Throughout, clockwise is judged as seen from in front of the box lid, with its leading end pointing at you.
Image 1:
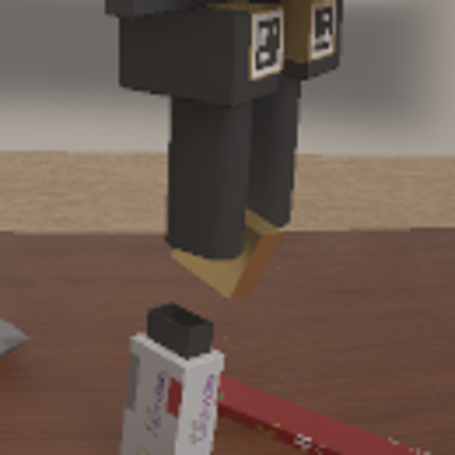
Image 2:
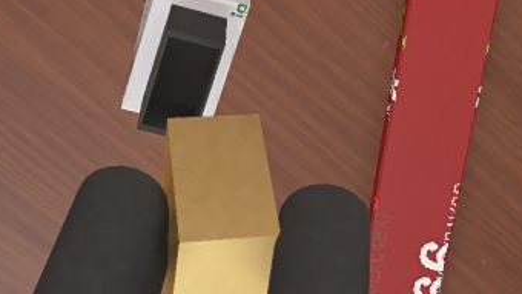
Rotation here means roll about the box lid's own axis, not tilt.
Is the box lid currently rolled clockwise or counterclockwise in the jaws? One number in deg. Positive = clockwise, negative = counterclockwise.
-6
